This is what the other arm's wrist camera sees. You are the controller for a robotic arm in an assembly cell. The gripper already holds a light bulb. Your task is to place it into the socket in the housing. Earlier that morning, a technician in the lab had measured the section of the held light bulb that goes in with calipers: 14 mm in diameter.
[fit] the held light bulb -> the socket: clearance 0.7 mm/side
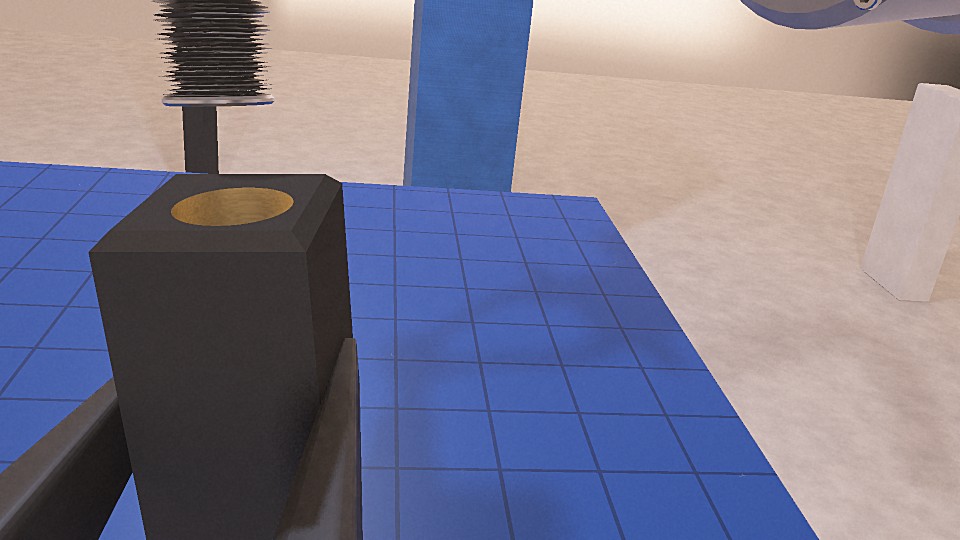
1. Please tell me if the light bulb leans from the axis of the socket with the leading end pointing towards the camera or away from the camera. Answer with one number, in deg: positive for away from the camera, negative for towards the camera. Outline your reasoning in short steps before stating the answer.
If it were straight, the light bulb would be seen about 79° from end-on
It's seen about 88° from end-on
Its rear end leans 88 - 79 = 9° away from the camera, so its leading end points towards the camera
Final answer: -9

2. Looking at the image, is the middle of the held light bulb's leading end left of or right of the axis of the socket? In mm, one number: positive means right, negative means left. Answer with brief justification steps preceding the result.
Leading end at (219,104), socket at (233,205)
Gap along the axis ≈ 13.1 mm
Pushed straight in, it lands at (232,204)
Its miss has a component of 1.2 px left
Scale that way ≈ 8.0 px/mm
Offset = 1.2 / 8.0 = 0.2 mm
Final answer: -0.2

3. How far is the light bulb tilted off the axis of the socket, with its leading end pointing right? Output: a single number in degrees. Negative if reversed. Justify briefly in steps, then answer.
Leading end at (219,104)
10 mm back along its center line: (212,20)
If it were straight, that would be at (209,21)
The difference has a component of 3.9 px right
At about 8.67 px/mm, that's 3.9 / 8.67 = 0.4 mm
Its rear end leans asin(0.4 / 10) = 2° that way, so its leading end points left
Final answer: -2

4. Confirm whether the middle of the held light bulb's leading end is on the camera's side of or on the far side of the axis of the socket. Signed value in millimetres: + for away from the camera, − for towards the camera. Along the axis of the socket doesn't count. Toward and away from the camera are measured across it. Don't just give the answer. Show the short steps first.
Leading end at (219,104), socket at (233,205)
Gap along the axis ≈ 13.1 mm
Pushed straight in, it lands at (232,204)
Its miss has a component of 1.4 px away from the camera
Scale that way ≈ 2.38 px/mm
Offset = 1.4 / 2.38 = 0.6 mm
Final answer: 0.6

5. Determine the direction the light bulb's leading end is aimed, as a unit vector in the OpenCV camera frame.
[0.01, 0.97, 0.23]

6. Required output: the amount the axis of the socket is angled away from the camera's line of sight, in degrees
72°
